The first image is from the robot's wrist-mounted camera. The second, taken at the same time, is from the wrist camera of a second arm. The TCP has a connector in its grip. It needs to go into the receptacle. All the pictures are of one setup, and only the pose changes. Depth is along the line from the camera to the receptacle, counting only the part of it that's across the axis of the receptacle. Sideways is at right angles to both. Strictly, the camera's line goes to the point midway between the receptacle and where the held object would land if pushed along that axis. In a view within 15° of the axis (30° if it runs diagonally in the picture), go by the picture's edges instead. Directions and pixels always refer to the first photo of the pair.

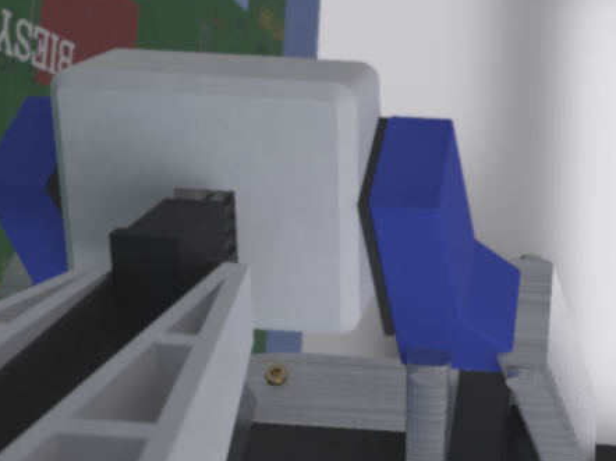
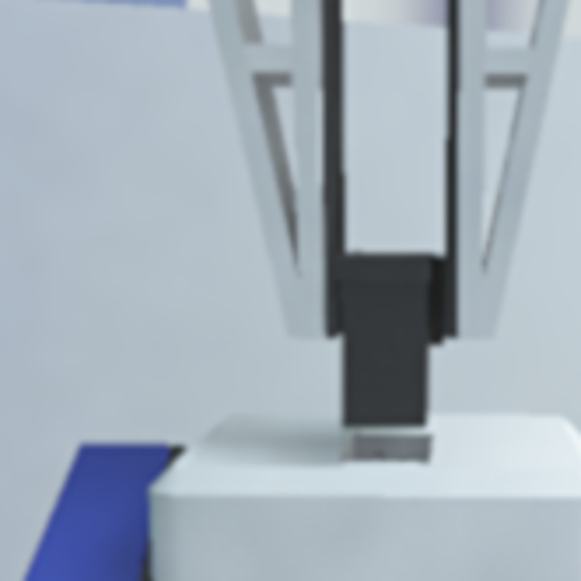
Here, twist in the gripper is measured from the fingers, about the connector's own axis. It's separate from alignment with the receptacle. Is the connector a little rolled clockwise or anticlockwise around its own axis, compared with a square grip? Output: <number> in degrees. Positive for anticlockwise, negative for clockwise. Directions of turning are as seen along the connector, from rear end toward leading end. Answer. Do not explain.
0.0
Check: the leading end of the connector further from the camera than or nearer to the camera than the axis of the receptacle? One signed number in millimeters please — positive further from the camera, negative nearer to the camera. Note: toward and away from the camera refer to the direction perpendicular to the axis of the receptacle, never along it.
0.0
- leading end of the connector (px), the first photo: [199, 255]
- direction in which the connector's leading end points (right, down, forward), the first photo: [0.04, -0.28, 0.96]

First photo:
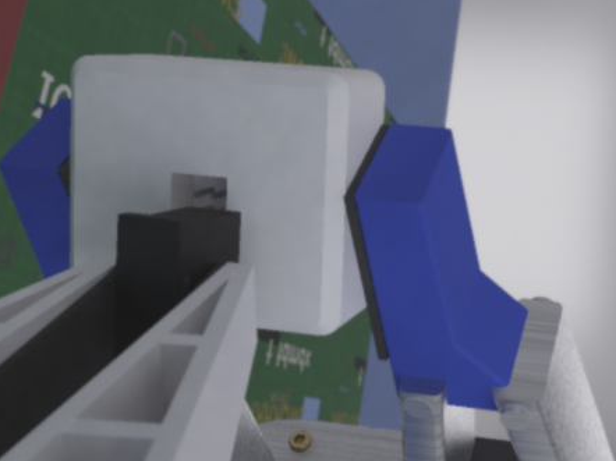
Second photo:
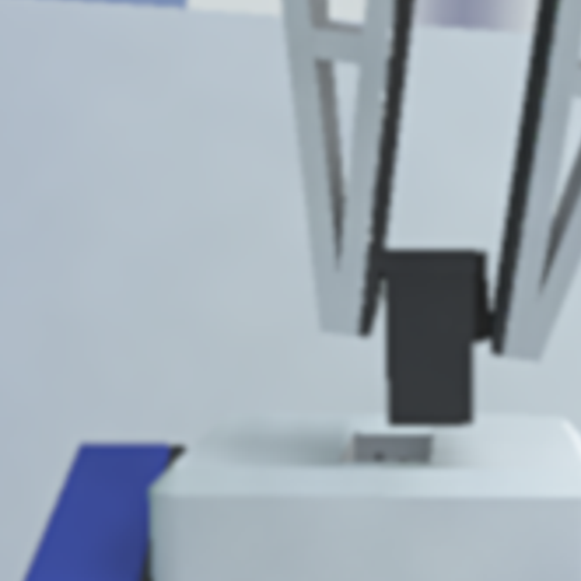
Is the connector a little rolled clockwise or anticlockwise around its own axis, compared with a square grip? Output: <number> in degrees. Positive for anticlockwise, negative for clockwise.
-0.9
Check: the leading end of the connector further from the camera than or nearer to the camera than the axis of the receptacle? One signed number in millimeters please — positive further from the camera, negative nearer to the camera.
-2.2
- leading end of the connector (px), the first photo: [213, 267]
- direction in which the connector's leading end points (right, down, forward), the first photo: [0.18, -0.05, 0.98]
